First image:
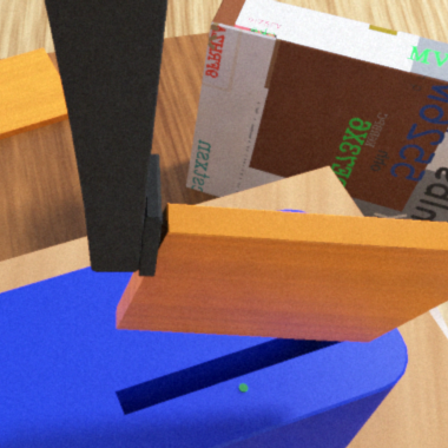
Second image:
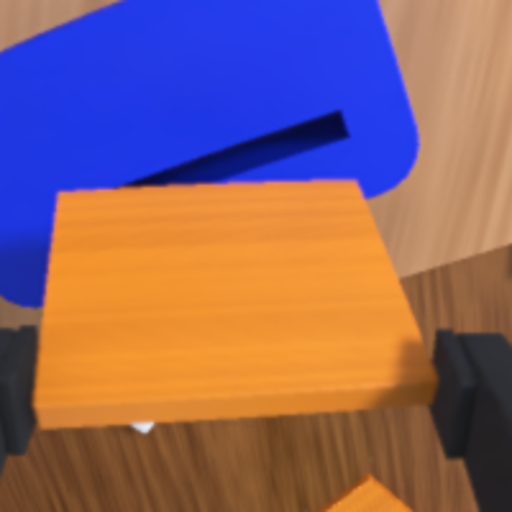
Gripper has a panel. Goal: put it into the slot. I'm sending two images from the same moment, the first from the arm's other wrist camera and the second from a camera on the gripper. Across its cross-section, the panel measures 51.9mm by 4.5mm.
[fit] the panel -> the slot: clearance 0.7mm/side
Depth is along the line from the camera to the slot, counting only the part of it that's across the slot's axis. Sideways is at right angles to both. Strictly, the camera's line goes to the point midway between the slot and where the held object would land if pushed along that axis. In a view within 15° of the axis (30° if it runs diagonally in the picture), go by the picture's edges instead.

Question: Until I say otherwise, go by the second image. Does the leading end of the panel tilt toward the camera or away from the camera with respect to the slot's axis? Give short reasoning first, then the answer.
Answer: If it were straight, the panel would be seen about 18° from end-on
It's seen about 32° from end-on
Its rear end leans 32 - 18 = 14° away from the camera, so its leading end points toward the camera
Final answer: toward
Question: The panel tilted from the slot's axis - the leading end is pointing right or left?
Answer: left
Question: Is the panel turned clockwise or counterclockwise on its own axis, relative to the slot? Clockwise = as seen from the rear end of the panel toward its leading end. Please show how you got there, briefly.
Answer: Across its leading end, its midline runs from (59, 202) to (354, 190)
Matched to the slot, that would run from (74, 244) to (350, 146)
So it's rolled about 20° clockwise
Final answer: clockwise
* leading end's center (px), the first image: (243, 325)
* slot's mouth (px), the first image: (232, 365)
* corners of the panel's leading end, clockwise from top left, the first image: (116, 307), (366, 321), (368, 342), (115, 329)
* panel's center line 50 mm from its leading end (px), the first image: (348, 233)
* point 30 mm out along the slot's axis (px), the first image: (255, 295)
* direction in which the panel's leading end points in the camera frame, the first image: [-0.10, 0.31, 0.94]
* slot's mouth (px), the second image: (214, 167)
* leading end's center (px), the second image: (208, 194)
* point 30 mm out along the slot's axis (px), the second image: (208, 217)
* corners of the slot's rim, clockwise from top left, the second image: (84, 199), (340, 109), (350, 137), (96, 224)
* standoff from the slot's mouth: 18.3 mm
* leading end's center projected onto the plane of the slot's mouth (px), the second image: (212, 166)
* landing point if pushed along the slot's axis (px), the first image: (230, 365)
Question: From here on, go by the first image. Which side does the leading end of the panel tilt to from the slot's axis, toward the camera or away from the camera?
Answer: away
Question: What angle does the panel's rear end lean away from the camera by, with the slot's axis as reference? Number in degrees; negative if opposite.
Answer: -11
